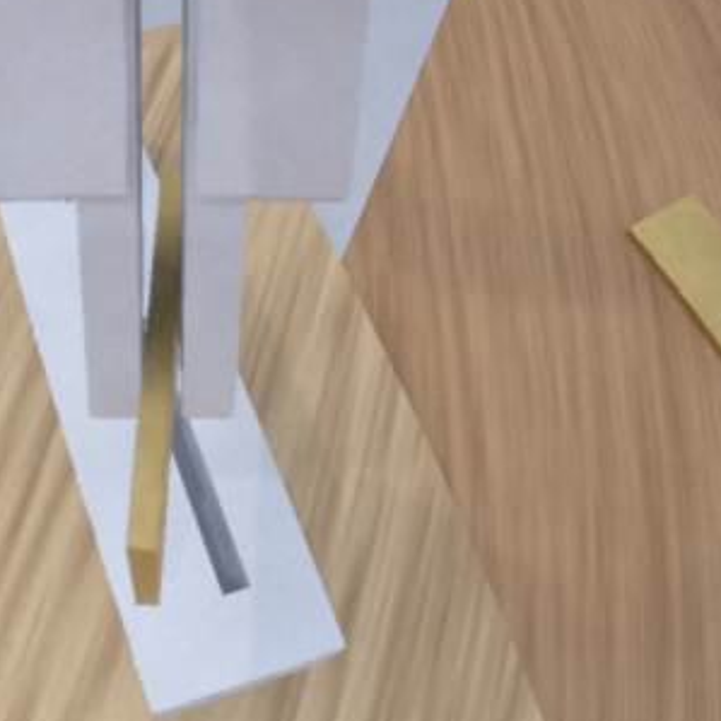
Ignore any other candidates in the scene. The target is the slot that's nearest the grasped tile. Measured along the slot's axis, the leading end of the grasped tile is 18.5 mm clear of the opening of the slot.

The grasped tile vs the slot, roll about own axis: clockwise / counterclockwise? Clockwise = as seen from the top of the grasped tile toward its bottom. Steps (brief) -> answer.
Across its bottom, its midline runs from (149, 436) to (172, 437)
Matched to the slot, that would run from (150, 440) to (171, 433)
So it's rolled about 22° clockwise
Answer: clockwise
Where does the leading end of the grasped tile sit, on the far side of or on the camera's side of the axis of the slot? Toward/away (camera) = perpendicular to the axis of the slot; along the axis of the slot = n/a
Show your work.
Bottom at (161, 437), slot at (184, 446)
Gap along the axis ≈ 18.5 mm
Pushed straight in, it lands at (161, 473)
Its miss has a component of 27.6 px towards the camera
Scale that way ≈ 4.79 px/mm
Offset = 27.6 / 4.79 = 5.8 mm
Answer: camera's side
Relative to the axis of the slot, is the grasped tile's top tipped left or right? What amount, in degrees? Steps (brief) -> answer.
Bottom at (161, 437)
30 mm back along its center line: (159, 355)
If it were straight, that would be at (160, 355)
The difference has a component of 0.6 px left
At about 7.12 px/mm, that's 0.6 / 7.12 = 0.1 mm
Its top leans asin(0.1 / 30) = 0° that way
Answer: 0°
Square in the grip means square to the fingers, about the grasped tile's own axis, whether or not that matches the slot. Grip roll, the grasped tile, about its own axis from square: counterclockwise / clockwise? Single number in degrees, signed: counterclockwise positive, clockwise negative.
-4
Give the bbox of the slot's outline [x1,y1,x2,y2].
[125, 316, 250, 596]
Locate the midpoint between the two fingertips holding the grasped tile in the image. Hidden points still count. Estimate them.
(161, 374)
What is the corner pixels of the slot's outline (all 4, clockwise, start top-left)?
(125, 323), (150, 316), (250, 586), (222, 596)
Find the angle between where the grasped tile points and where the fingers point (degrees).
28°
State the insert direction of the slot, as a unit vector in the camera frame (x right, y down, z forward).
[0.00, 0.39, 0.92]
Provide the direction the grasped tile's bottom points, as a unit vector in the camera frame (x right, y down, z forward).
[0.01, 0.39, 0.92]
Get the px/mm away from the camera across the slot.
4.7
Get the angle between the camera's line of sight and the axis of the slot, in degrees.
22°
